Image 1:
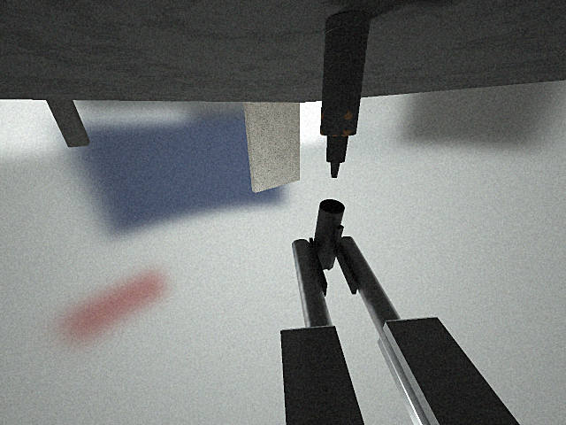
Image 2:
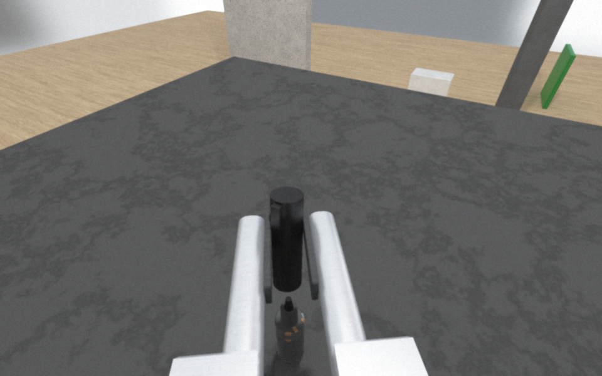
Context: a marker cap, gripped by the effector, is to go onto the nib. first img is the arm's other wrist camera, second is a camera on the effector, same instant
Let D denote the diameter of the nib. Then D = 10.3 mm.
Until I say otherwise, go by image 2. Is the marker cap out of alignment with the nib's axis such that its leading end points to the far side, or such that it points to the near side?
near side
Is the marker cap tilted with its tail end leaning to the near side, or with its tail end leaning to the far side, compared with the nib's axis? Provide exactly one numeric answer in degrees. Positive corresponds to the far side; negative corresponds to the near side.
12
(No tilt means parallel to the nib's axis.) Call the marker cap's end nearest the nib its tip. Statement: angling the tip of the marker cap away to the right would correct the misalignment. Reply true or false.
true
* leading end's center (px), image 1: (332, 205)
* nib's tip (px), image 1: (334, 177)
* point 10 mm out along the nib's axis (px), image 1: (332, 194)
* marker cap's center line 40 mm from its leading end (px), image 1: (322, 253)
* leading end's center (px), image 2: (287, 281)
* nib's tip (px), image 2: (288, 298)
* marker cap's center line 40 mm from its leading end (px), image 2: (286, 212)
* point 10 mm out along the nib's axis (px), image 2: (287, 288)
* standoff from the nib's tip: 16.5 mm
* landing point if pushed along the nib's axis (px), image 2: (288, 299)
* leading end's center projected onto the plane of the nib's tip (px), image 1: (334, 177)
